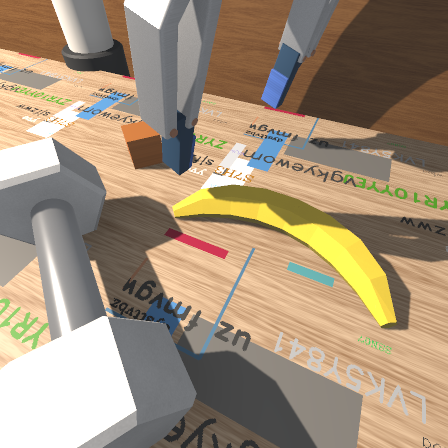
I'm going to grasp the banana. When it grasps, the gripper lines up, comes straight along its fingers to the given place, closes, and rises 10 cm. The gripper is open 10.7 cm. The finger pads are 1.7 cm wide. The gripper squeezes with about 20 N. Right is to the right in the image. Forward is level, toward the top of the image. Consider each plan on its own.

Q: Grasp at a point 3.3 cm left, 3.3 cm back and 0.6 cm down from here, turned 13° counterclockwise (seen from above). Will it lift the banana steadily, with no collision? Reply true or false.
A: false

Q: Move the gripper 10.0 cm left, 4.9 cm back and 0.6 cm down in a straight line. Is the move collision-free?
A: No

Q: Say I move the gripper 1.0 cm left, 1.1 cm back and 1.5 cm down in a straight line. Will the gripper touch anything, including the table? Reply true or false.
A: false

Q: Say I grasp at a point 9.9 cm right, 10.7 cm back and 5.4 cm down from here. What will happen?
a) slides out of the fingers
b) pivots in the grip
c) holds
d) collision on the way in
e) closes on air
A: d

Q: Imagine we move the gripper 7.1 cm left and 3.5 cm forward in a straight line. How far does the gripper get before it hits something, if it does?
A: All the way
